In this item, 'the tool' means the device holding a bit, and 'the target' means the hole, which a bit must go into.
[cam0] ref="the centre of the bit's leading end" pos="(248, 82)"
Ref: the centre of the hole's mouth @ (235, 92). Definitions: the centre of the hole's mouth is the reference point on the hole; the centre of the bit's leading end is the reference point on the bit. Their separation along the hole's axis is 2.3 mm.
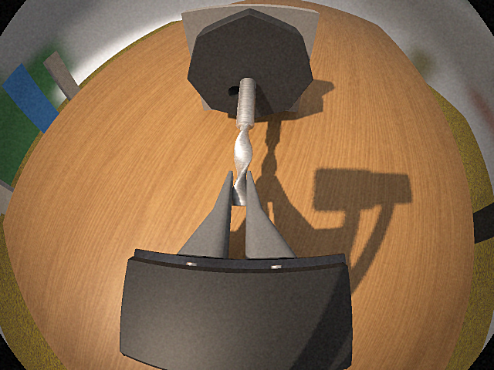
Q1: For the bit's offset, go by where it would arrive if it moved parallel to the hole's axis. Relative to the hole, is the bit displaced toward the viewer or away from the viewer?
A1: Toward the viewer

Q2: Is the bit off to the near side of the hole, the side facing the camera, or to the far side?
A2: near

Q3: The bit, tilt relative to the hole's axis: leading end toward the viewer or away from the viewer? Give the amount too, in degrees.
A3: Toward, 13.9°

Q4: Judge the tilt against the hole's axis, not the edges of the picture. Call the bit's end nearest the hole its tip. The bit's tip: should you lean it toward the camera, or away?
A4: away

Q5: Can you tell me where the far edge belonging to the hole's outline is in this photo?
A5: (235, 98)

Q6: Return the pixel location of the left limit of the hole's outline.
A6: (227, 91)

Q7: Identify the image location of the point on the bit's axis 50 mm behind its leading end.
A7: (244, 136)

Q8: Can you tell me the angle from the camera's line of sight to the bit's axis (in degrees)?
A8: 46.1°

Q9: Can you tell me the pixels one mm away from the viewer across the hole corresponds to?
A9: 0.9

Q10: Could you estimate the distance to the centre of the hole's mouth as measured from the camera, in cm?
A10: 15.9 cm

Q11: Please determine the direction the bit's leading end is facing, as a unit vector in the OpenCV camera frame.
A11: [0.05, -0.98, 0.19]

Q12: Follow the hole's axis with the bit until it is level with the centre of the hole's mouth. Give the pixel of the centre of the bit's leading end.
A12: (248, 80)

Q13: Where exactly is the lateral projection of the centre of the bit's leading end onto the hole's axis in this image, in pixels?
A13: (235, 93)
